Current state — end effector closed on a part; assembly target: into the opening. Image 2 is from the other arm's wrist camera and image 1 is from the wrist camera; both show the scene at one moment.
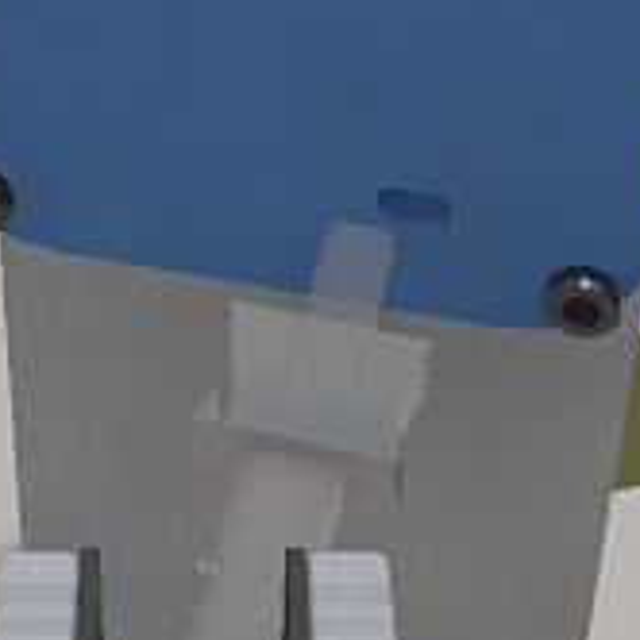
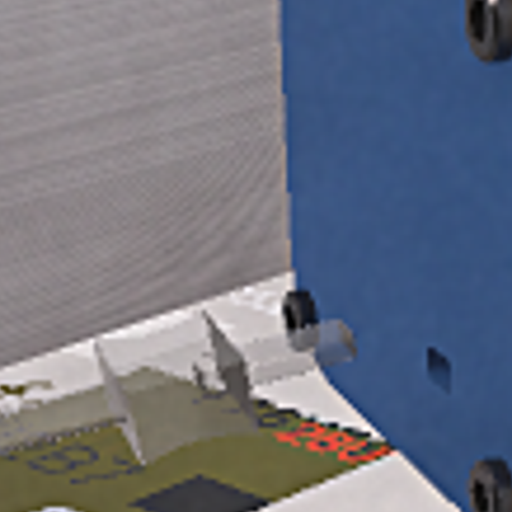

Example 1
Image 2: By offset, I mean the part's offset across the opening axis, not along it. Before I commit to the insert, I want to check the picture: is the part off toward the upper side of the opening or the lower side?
It's off toward the upper side in the picture.
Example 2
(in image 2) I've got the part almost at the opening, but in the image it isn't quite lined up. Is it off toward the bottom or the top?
top
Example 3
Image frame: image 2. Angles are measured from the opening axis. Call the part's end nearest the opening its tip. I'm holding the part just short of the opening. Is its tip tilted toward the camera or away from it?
Toward the camera.
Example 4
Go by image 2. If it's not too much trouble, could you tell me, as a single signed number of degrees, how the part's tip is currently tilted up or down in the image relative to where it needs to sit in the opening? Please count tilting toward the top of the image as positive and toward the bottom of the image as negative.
+6.3°
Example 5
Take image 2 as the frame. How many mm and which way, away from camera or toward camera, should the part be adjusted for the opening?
2 mm toward the camera.
